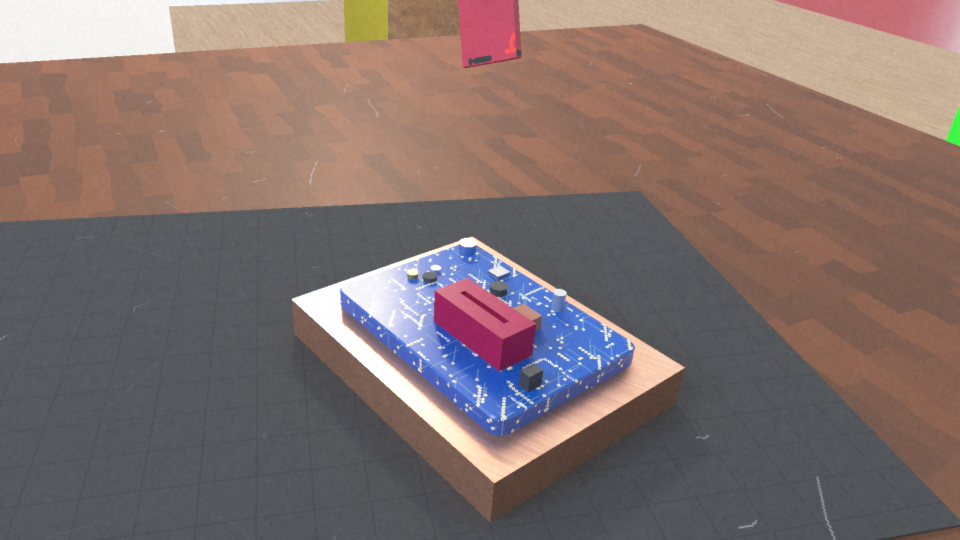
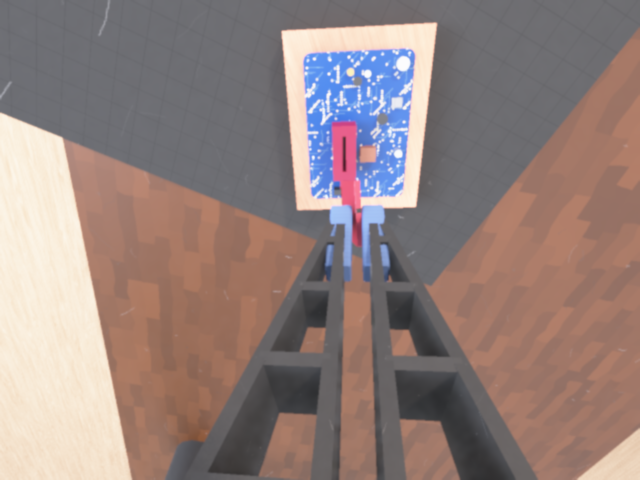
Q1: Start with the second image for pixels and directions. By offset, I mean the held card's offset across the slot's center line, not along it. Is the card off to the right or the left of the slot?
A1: It's off to the left.
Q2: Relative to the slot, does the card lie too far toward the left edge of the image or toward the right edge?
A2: It lies too far toward the left edge.
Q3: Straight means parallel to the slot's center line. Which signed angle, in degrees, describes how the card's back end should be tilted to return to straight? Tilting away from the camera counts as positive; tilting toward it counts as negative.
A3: +20.3°
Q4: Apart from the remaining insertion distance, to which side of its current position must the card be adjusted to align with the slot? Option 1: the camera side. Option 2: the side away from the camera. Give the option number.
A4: 2
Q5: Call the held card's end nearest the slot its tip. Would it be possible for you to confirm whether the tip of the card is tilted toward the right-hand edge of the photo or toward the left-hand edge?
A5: It is tilted toward the left-hand edge.
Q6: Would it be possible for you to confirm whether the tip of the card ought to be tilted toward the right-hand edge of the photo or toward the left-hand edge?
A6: It ought to be tilted toward the right-hand edge.
